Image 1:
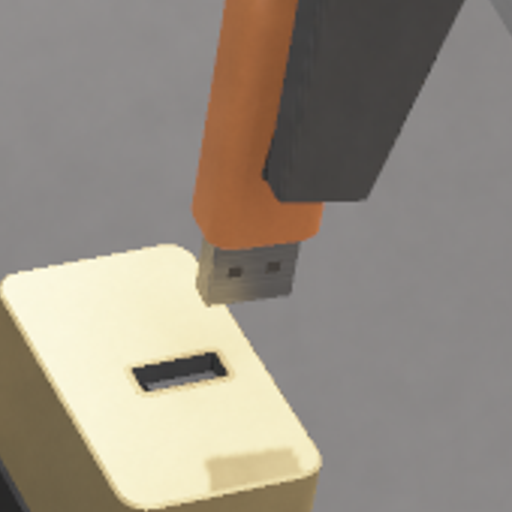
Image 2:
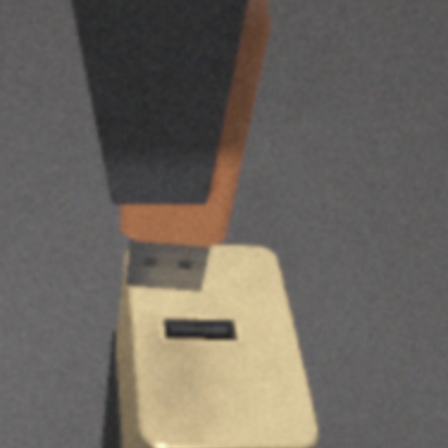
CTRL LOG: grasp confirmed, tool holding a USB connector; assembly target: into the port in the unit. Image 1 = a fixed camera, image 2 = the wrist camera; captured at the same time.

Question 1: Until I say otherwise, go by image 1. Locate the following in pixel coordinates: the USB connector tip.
(242, 291)
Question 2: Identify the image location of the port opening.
(179, 372)
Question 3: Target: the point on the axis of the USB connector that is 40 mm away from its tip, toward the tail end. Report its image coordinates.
(284, 51)
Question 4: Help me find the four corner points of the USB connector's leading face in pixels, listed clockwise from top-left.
(193, 286), (279, 274), (291, 296), (205, 308)
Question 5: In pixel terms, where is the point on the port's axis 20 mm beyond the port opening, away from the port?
(198, 257)
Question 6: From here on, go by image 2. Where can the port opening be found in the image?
(200, 329)
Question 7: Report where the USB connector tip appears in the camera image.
(163, 280)
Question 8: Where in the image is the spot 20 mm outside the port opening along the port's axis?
(218, 241)
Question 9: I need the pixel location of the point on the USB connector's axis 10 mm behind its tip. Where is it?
(171, 232)
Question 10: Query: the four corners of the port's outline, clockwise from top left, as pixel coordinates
(162, 318), (234, 319), (238, 341), (165, 339)
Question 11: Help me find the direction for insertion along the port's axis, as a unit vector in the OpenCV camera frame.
[-0.11, 0.58, 0.81]
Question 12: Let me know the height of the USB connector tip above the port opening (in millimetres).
11.9 mm
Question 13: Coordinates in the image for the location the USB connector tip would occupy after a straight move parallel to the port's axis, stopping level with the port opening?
(155, 331)
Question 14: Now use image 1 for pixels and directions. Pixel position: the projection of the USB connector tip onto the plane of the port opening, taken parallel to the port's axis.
(230, 358)
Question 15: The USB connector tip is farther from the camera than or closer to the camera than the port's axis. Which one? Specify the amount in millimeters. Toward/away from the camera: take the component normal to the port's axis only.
farther, 4.4 mm
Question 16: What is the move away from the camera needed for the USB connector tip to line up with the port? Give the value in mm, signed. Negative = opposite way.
-4.4
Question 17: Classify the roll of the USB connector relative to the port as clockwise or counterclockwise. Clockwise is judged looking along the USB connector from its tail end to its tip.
clockwise
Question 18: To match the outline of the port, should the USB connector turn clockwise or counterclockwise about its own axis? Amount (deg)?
counterclockwise, 5 degrees
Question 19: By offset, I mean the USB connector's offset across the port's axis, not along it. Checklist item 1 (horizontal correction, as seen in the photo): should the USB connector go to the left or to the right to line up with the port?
Left
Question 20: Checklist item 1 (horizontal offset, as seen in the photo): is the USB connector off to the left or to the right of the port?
Right
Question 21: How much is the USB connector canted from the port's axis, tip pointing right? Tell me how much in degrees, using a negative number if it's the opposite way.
0
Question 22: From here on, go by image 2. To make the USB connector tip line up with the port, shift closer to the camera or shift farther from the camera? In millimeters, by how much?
farther, 2.2 mm
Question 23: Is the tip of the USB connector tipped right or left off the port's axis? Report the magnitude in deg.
0 degrees
